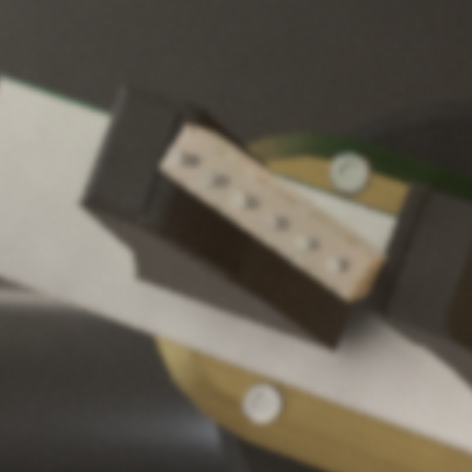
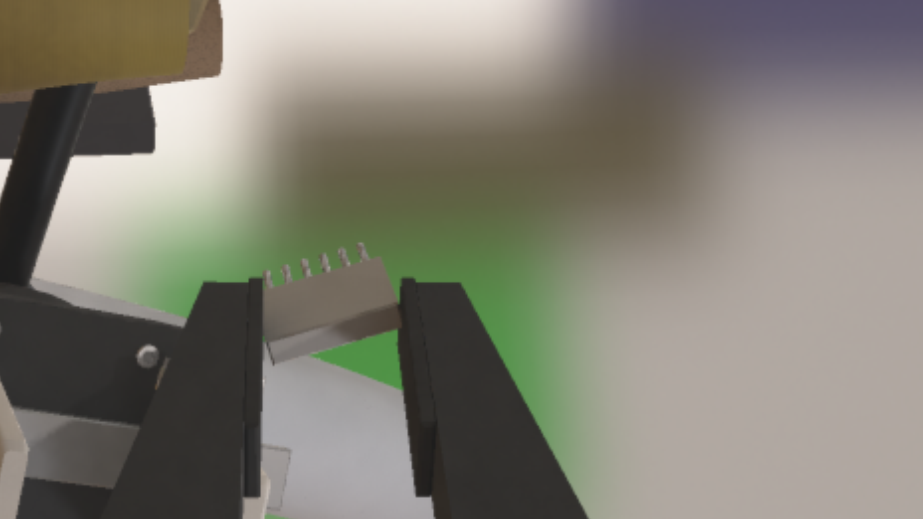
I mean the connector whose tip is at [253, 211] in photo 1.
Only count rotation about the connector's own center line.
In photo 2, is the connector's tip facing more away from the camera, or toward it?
away

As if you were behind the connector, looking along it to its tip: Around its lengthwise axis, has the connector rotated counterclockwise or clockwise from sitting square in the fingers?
counterclockwise

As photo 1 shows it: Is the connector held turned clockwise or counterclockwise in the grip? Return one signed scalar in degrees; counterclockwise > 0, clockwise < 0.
-15

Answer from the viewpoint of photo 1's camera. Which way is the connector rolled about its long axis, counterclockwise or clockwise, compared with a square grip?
clockwise
